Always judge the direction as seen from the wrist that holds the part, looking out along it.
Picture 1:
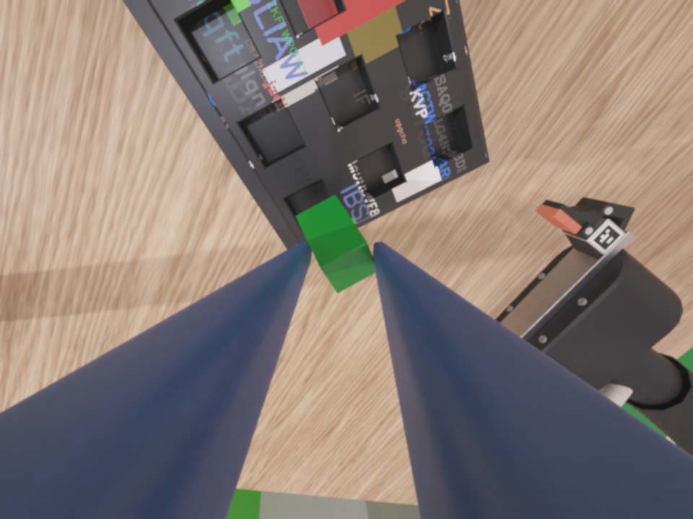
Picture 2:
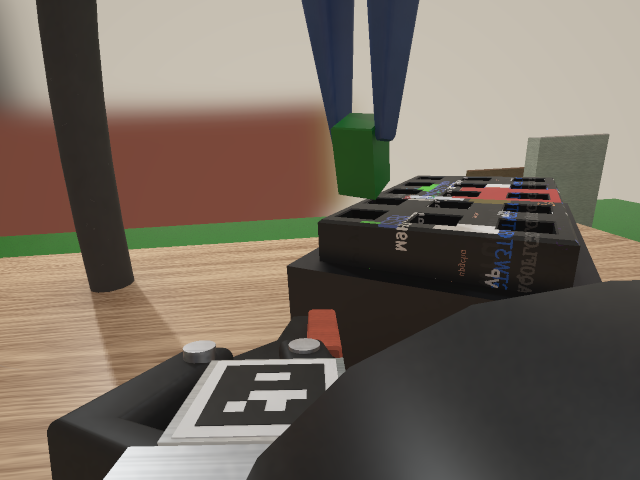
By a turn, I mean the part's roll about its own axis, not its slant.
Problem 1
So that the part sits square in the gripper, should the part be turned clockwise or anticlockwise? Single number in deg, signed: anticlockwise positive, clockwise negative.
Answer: -18.5
